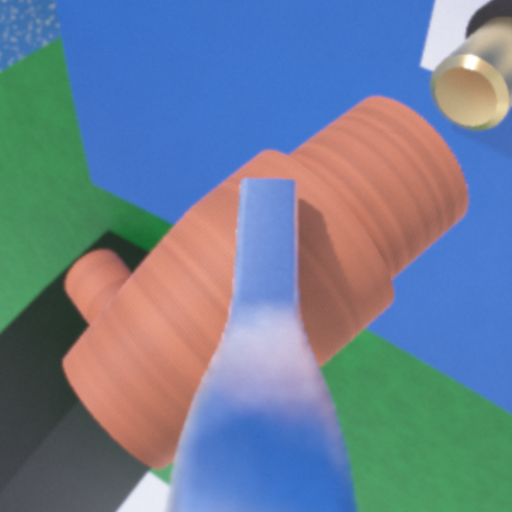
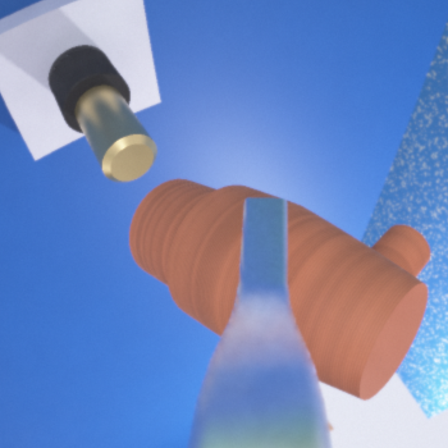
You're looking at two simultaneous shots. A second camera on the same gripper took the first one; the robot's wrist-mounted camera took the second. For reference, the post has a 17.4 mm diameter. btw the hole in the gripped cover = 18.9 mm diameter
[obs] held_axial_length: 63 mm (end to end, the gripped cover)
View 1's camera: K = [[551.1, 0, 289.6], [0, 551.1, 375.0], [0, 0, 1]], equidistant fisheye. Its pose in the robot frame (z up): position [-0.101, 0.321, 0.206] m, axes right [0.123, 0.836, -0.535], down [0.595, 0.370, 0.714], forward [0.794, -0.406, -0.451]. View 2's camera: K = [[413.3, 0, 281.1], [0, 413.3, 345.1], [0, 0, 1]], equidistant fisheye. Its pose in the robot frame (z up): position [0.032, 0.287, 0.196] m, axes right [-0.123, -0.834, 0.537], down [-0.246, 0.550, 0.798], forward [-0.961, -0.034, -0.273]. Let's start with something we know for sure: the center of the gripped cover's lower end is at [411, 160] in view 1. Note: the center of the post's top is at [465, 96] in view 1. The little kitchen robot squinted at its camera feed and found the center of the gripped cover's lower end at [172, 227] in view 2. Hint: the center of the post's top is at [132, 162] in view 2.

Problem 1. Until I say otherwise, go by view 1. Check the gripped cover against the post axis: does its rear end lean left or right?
Left
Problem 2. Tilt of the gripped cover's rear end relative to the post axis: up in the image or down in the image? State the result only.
Down
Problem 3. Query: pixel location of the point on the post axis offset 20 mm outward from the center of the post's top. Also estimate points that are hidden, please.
[431, 136]
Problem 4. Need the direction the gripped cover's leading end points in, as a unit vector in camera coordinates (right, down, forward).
[0.75, -0.66, 0.07]
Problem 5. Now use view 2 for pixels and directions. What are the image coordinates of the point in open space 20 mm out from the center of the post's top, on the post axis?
[157, 205]
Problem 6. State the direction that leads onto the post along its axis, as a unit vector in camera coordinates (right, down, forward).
[-0.54, -0.80, 0.27]
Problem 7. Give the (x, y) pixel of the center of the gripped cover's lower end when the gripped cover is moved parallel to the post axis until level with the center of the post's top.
[132, 162]
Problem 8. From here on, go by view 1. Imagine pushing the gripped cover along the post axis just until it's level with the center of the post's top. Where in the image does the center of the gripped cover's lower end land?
[465, 97]
